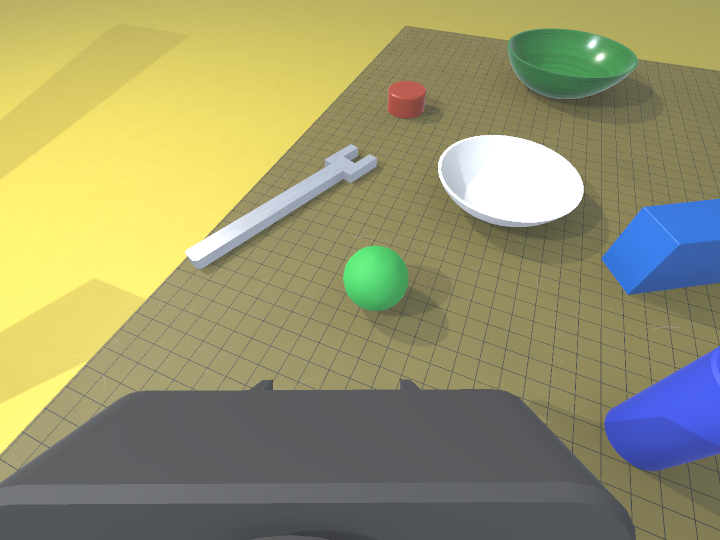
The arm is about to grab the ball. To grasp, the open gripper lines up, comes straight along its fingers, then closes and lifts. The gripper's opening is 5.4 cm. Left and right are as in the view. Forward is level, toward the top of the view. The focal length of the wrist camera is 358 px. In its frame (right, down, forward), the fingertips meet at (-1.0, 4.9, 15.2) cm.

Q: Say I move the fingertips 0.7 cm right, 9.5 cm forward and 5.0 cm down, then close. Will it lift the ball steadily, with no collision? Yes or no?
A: No

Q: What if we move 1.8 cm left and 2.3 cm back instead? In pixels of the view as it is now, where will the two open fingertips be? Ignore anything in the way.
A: (217, 444) and (357, 444)

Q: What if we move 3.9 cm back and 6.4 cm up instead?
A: (189, 455) and (437, 454)
